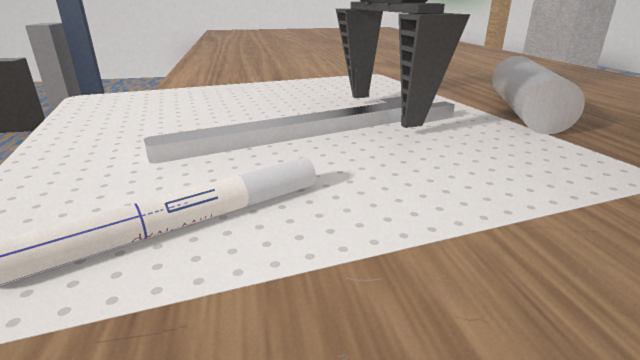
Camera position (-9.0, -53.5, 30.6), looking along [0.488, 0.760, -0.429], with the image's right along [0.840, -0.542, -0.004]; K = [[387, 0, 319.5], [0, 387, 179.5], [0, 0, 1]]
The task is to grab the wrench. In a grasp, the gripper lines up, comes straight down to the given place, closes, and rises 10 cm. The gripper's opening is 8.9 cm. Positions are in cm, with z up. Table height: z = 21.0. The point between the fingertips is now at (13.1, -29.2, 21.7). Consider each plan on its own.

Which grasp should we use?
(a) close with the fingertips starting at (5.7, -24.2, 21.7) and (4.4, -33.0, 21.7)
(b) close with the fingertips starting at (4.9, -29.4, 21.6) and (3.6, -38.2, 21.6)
(a)

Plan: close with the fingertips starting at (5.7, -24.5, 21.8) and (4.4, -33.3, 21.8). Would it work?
Yes.

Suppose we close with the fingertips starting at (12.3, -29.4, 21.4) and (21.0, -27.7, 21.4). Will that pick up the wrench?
No

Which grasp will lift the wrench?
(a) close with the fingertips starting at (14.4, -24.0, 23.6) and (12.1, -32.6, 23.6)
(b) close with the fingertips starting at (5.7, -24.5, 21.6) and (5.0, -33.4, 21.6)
(b)

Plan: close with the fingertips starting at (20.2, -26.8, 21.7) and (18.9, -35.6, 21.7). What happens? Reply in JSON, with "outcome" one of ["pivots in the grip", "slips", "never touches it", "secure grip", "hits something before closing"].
{"outcome": "never touches it"}

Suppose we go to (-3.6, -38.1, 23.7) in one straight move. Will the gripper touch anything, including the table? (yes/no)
no

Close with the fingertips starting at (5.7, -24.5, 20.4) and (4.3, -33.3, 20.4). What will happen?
A finger hits the table on the way in.

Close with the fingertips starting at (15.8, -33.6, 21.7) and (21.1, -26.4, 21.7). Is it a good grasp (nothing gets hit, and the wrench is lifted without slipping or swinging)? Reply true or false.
false

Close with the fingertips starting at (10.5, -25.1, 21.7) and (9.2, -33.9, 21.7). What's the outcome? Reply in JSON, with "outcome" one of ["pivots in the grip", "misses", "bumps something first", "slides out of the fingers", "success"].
{"outcome": "success"}
